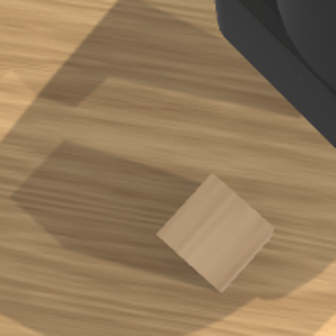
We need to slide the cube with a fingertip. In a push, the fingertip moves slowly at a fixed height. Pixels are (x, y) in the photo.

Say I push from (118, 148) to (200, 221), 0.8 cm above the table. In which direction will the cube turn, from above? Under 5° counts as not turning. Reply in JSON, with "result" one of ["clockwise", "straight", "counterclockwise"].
{"result": "straight"}
